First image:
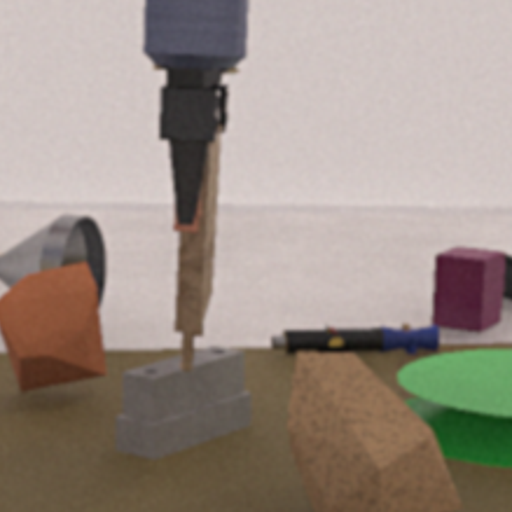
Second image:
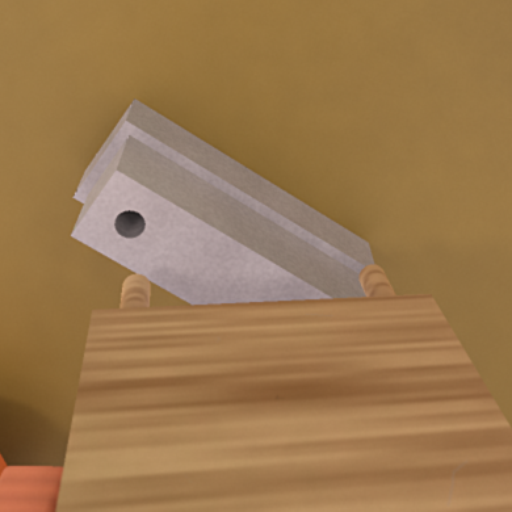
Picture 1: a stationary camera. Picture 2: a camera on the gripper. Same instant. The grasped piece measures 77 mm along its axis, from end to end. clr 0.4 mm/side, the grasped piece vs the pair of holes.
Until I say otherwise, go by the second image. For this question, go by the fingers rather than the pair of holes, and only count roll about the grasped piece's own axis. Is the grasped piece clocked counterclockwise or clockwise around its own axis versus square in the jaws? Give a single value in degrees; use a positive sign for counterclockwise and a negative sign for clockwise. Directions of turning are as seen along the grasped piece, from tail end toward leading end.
-1
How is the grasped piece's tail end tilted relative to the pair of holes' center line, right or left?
Right
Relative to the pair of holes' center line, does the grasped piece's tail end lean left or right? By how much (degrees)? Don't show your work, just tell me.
5 deg right
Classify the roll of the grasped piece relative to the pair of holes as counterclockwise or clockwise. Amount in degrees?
33 deg counterclockwise
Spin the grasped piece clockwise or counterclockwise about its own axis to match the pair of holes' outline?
Clockwise
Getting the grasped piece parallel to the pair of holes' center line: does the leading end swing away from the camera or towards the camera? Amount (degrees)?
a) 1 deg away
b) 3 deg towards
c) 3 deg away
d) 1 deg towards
b
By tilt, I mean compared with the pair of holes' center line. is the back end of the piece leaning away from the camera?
no
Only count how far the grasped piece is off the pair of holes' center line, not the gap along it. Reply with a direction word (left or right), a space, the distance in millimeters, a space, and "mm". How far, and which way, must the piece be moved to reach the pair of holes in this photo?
left 4.9 mm
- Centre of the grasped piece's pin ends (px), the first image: (191, 352)
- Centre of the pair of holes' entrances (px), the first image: (185, 361)
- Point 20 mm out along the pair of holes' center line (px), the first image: (185, 307)
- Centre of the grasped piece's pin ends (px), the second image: (256, 279)
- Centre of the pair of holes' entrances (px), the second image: (227, 280)
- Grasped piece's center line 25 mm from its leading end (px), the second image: (273, 364)
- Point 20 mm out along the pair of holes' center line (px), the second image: (224, 350)
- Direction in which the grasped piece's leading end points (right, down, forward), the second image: [-0.16, -0.20, 0.97]
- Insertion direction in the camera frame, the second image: [-0.08, -0.25, 0.97]
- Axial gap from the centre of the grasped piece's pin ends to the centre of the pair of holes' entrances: 0.46 cm
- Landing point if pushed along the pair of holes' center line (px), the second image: (256, 265)
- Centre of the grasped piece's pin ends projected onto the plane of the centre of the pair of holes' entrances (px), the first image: (191, 364)
